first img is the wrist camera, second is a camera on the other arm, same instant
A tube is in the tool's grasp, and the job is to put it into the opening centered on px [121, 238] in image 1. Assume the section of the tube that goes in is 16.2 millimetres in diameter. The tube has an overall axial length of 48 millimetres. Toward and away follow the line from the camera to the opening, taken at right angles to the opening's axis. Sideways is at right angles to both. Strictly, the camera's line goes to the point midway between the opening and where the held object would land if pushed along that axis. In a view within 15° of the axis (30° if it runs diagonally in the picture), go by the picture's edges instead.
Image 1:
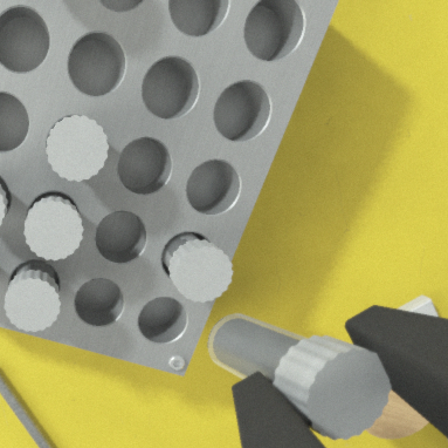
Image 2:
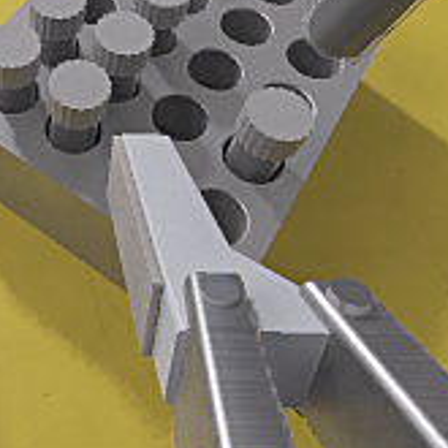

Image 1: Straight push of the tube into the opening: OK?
Not yet. Tilt the tube's back end 13 degrees left and 7 degrees down in the image, pivoting on its tip. Shift the tube 25 mm left and 16 mm up in the image. Then slide it straight in.
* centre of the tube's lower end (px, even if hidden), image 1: [231, 340]
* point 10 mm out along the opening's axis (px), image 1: [124, 243]
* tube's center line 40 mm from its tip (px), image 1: [324, 383]
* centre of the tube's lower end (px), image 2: [330, 40]
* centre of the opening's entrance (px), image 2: [180, 116]
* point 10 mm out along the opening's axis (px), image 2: [186, 100]
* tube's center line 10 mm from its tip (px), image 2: [358, 11]
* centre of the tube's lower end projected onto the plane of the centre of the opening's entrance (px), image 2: [244, 176]
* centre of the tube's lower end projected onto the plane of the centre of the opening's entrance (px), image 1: [181, 278]

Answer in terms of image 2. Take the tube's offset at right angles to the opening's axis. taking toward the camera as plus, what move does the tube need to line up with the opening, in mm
-11 mm
